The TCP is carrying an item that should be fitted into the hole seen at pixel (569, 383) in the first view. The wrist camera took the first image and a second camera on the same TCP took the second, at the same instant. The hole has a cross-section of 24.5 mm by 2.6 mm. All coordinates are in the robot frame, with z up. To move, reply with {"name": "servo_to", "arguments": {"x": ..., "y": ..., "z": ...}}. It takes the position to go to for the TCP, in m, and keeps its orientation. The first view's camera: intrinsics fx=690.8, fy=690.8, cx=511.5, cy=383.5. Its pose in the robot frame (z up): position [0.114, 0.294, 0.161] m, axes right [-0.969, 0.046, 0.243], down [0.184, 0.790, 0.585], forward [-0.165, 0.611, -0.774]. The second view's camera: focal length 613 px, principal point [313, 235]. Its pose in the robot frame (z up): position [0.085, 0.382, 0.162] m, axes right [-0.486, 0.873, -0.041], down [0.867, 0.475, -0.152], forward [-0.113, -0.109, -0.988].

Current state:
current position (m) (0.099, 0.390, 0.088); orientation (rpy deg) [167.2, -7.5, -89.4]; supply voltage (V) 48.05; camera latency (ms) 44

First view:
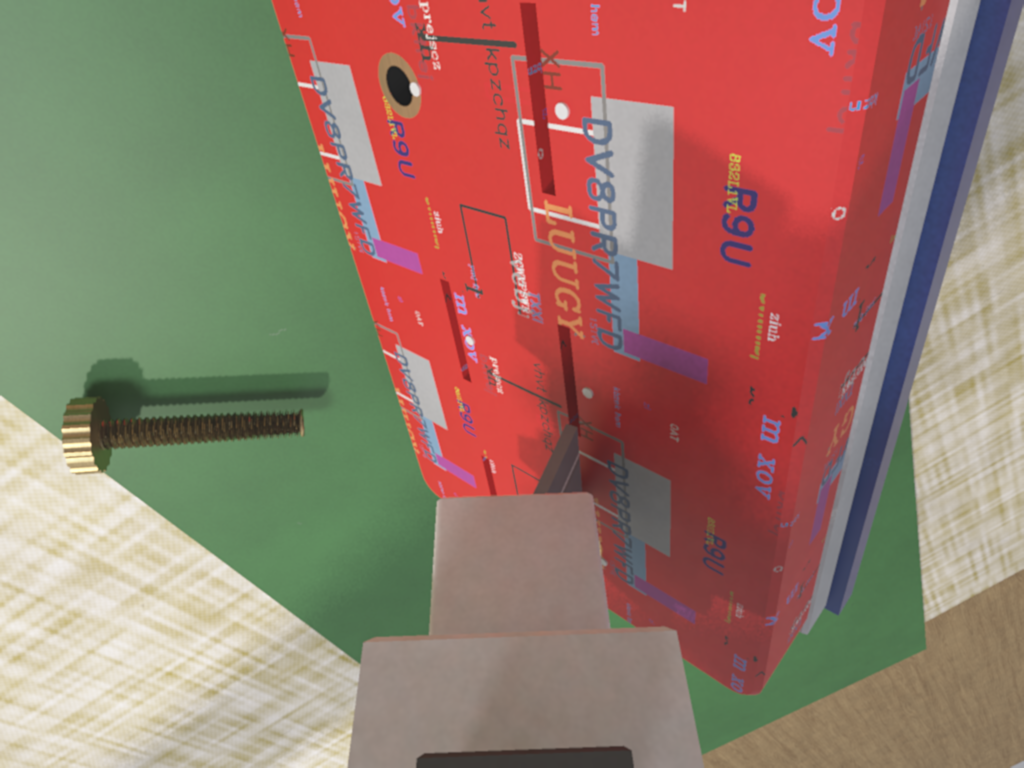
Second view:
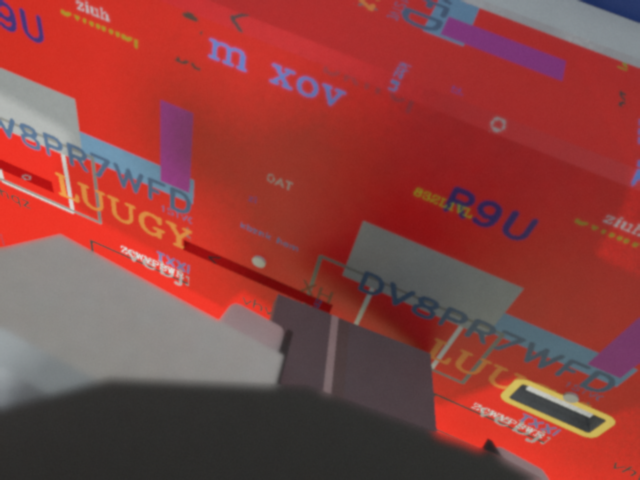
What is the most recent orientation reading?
[167.2, -7.5, -89.4]
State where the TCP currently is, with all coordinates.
(0.099, 0.390, 0.088)
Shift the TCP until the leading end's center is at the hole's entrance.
{"name": "servo_to", "arguments": {"x": 0.099, "y": 0.374, "z": 0.086}}
